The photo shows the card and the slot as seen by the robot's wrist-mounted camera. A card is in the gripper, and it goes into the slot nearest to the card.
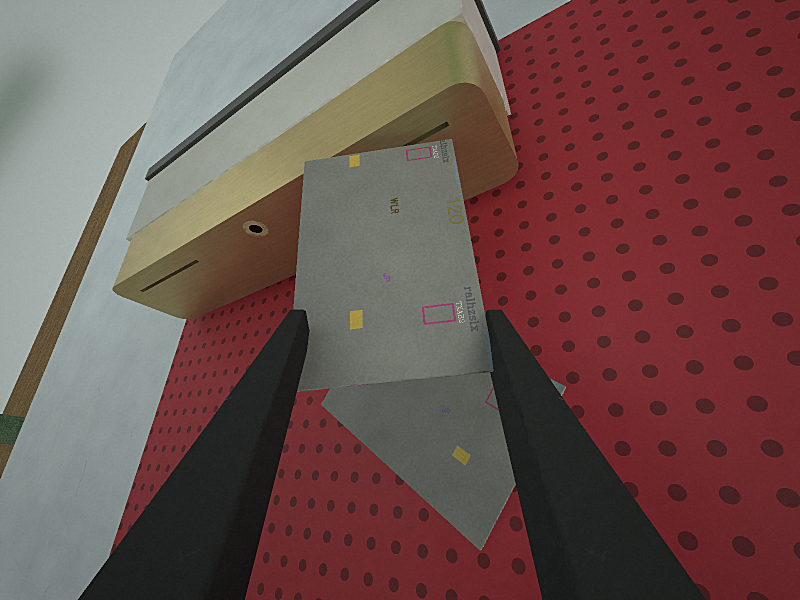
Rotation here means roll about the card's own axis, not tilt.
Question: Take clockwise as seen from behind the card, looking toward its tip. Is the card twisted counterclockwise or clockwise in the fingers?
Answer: Counterclockwise

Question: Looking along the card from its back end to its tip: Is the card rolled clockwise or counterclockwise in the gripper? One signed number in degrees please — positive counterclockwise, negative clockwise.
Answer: 7.6
